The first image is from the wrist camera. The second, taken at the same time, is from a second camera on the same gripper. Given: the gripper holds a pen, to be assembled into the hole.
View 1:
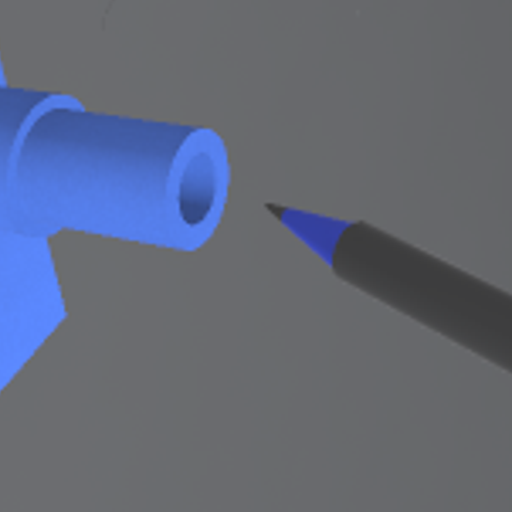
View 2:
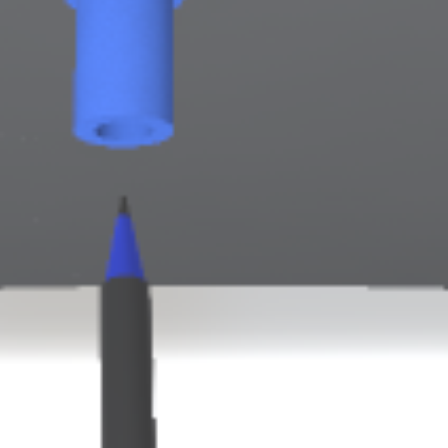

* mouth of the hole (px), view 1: [197, 188]
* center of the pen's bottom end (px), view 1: [267, 205]
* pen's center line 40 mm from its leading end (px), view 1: [485, 319]
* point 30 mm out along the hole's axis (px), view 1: [395, 221]
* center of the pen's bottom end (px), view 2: [123, 197]
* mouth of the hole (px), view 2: [124, 131]
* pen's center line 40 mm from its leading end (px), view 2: [128, 420]
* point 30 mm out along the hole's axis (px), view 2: [124, 310]
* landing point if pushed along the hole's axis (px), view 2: [123, 128]
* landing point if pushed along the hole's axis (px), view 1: [193, 193]

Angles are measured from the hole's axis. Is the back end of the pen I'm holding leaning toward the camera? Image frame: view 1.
Yes.

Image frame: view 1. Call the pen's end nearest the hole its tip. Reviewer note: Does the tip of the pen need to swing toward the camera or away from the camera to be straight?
The tip needs to swing 19.7° toward the camera.

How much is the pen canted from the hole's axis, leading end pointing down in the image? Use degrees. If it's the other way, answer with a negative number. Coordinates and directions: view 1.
-11.9

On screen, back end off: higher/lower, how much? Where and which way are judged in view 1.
Lower, 11.9°

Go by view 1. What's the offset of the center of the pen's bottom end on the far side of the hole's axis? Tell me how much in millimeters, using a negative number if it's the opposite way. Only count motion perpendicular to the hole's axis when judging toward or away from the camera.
-0.9
